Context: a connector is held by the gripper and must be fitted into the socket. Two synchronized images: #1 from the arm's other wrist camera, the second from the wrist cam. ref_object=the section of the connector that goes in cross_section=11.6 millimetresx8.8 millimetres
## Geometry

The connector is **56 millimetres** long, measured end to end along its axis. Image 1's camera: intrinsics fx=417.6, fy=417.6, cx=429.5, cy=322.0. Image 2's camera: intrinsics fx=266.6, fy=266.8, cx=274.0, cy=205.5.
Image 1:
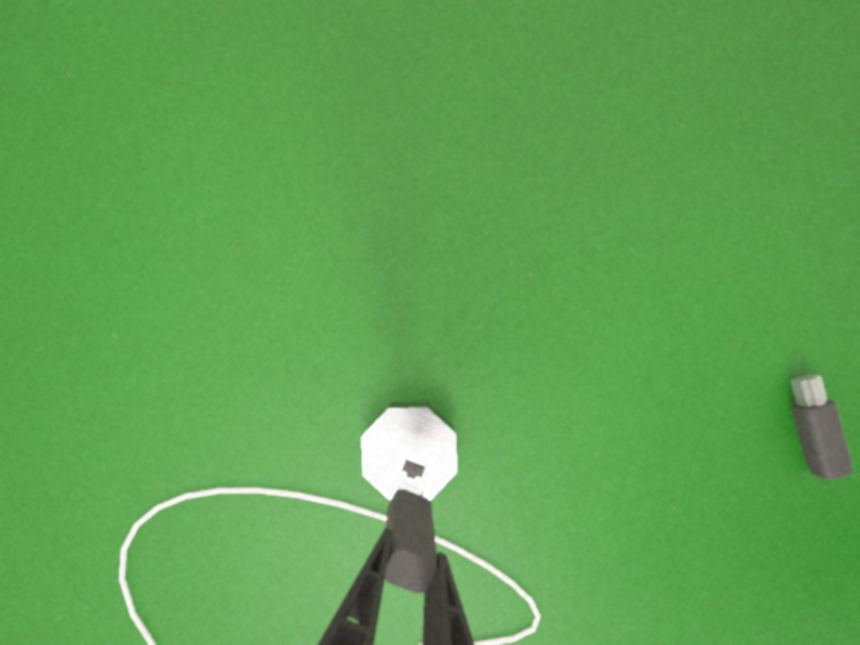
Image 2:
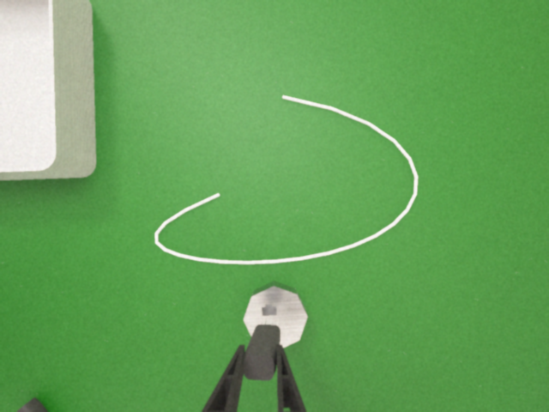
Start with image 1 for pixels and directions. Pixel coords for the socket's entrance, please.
(413, 468)
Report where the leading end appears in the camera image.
(409, 489)
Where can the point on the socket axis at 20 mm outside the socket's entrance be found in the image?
(412, 483)
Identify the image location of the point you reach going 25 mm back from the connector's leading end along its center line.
(409, 519)
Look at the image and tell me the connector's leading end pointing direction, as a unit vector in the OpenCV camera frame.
[-0.05, -0.09, 0.99]
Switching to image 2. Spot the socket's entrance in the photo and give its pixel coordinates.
(269, 311)
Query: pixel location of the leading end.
(269, 326)
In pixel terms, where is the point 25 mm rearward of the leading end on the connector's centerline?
(265, 341)
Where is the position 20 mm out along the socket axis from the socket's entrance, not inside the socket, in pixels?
(268, 321)
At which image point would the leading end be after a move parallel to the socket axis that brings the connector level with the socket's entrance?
(270, 311)
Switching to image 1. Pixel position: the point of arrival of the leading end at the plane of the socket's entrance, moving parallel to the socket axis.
(411, 467)
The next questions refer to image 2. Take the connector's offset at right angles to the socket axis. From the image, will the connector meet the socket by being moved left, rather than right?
Yes
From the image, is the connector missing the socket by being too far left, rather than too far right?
No
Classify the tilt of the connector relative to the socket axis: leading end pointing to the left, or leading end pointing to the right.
right
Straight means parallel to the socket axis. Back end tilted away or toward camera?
toward
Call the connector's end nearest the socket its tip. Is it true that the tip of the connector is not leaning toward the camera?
Yes
